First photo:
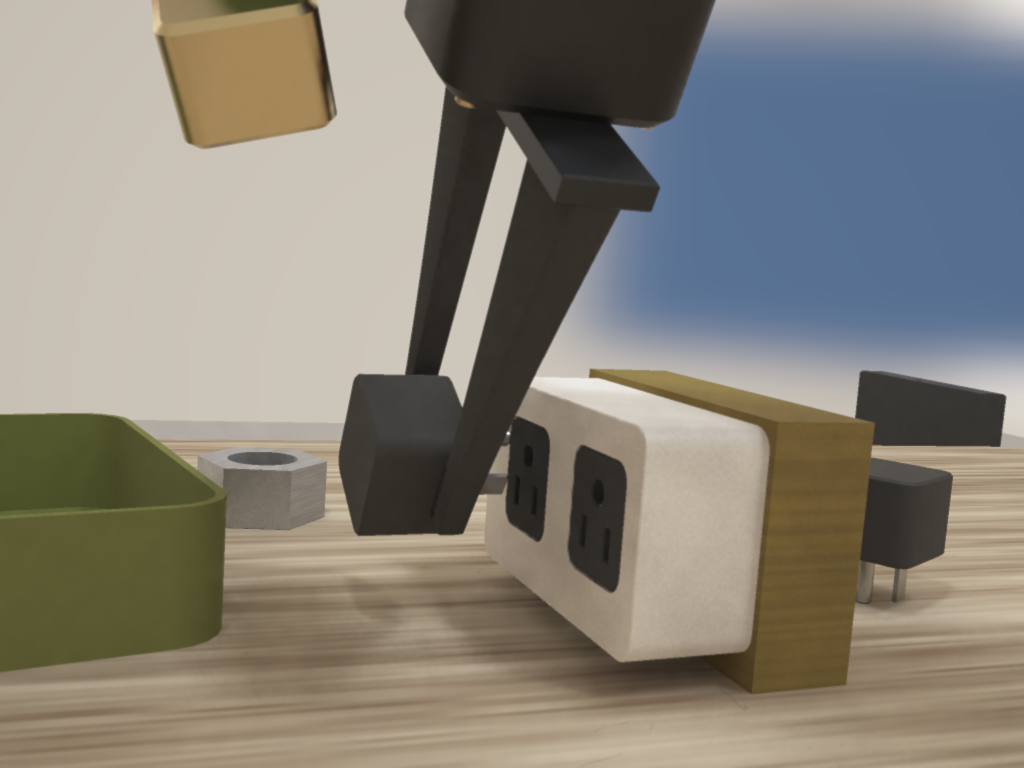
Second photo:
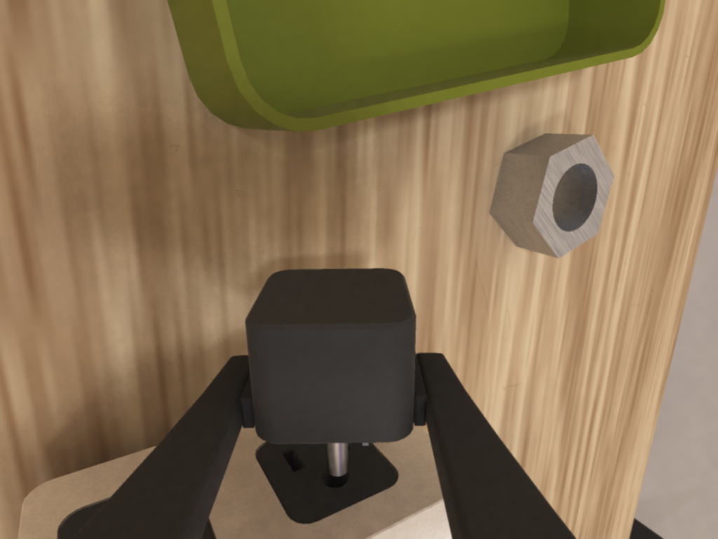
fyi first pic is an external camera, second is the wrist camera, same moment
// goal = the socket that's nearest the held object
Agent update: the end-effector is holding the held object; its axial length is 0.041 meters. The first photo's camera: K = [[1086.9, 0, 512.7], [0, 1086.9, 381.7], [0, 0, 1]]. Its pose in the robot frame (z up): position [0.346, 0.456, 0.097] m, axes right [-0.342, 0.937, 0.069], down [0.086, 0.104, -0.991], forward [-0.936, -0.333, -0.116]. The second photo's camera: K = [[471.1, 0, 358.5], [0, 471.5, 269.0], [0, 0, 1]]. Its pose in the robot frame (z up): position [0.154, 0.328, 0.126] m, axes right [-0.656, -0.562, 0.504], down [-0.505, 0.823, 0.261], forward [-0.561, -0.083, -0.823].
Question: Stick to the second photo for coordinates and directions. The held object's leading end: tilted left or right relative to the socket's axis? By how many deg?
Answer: 0 degrees

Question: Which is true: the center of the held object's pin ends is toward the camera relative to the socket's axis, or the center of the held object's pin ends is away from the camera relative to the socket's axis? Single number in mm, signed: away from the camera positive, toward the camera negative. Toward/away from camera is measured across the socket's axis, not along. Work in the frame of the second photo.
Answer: -5

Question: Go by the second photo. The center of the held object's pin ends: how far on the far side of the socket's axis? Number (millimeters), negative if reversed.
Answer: -5

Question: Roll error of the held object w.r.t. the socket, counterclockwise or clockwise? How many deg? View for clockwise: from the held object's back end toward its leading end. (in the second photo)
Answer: clockwise, 30 degrees

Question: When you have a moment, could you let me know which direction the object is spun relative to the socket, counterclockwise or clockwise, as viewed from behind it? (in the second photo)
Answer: Clockwise
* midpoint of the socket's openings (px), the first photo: (526, 477)
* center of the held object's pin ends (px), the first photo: (502, 454)
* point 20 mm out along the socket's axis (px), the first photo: (457, 478)
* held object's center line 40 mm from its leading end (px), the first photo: (358, 454)
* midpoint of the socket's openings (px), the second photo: (324, 462)
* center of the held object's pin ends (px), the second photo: (338, 452)
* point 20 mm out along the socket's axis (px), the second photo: (321, 393)
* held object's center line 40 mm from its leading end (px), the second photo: (333, 294)
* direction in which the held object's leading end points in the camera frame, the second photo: [0.01, 0.95, 0.31]
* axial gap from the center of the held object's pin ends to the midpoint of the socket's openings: 7 mm
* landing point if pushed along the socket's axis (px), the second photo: (339, 476)
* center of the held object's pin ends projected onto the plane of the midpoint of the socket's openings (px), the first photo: (526, 453)
